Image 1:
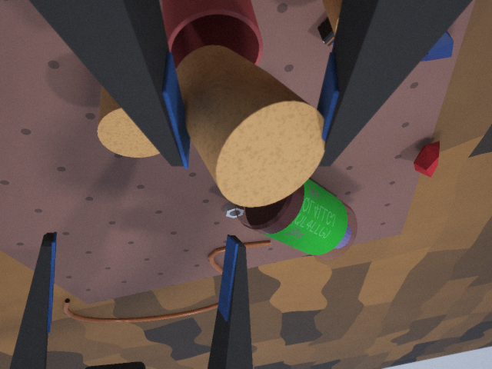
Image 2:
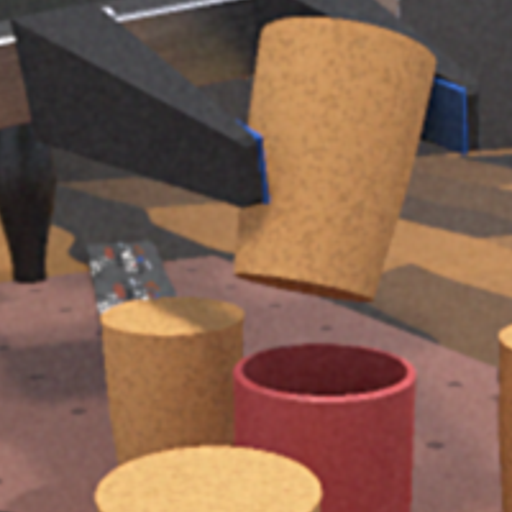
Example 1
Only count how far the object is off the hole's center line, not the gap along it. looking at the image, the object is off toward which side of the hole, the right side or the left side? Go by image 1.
the left side
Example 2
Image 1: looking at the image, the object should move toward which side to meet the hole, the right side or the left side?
the right side
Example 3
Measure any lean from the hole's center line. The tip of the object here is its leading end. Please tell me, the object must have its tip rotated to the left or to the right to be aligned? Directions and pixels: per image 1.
To the right.
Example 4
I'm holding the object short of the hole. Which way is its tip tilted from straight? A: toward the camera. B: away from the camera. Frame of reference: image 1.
B
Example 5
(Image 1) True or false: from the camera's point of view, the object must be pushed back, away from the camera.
True
